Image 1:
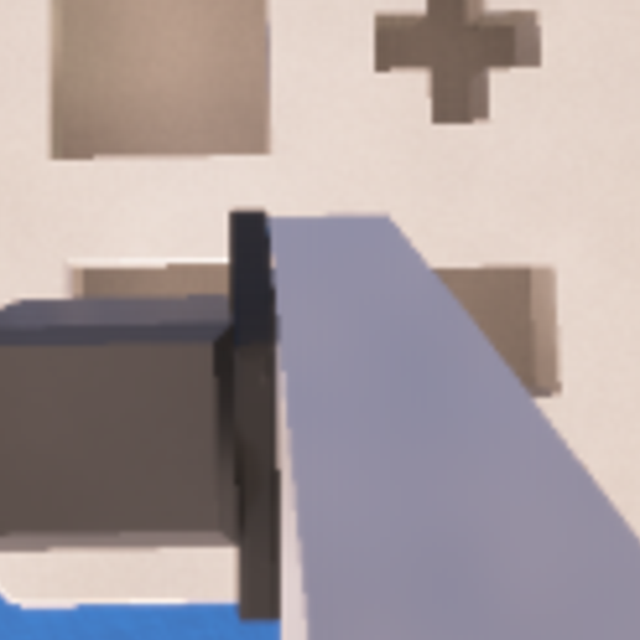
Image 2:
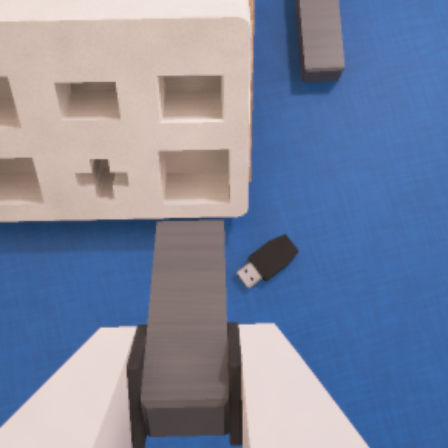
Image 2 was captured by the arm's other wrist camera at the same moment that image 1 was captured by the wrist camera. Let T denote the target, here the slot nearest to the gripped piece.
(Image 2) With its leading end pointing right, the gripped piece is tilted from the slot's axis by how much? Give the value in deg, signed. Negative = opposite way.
0
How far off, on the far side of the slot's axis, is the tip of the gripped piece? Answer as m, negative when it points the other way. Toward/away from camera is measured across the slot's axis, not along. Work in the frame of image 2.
0.0002
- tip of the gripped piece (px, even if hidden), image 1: (126, 374)
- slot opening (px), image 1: (164, 339)
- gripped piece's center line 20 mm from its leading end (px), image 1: (113, 395)
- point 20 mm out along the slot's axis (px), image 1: (159, 349)
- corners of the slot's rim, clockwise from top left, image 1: (71, 266), (255, 262), (258, 412), (72, 416)
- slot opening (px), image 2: (191, 99)
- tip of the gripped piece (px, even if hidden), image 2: (191, 236)
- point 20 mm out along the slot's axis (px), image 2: (189, 135)
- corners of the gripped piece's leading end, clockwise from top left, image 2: (161, 221), (219, 220), (220, 250), (164, 251)
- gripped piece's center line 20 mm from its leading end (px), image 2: (189, 299)
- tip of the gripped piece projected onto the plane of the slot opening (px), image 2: (195, 100)
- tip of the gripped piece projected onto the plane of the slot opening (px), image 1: (151, 337)
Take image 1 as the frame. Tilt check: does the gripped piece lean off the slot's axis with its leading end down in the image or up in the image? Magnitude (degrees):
0°
